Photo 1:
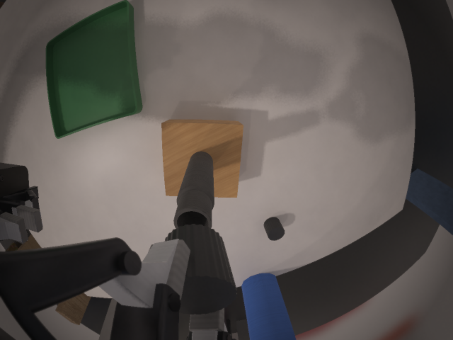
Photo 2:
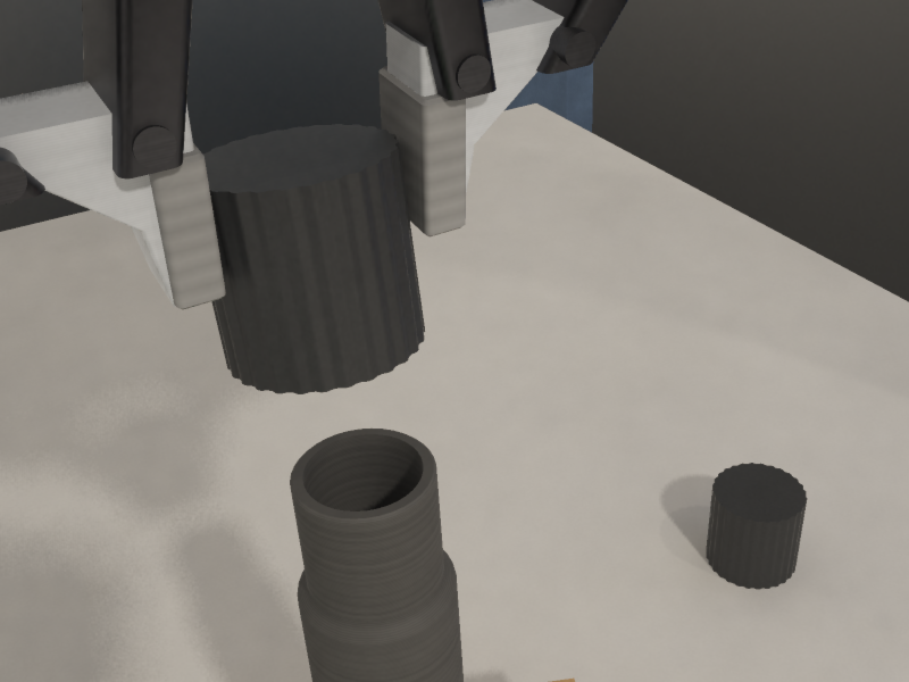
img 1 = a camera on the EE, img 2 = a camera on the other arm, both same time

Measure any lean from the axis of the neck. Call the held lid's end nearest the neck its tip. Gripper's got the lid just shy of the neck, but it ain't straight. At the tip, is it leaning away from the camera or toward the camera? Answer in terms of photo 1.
Away

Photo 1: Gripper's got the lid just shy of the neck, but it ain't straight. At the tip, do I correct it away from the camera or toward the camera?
Toward

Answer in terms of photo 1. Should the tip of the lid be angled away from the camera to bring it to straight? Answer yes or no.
no

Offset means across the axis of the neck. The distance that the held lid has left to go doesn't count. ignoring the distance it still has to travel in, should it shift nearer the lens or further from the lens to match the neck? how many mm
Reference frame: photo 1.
further from the lens, 3 mm

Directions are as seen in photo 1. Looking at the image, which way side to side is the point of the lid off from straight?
Left

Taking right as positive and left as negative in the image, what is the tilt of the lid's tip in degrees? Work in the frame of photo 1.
-5°

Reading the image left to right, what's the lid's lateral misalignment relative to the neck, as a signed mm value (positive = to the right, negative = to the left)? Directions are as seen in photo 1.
+2 mm

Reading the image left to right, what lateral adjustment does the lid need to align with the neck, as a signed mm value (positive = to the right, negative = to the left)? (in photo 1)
-2 mm

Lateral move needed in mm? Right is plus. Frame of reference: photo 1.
-2 mm
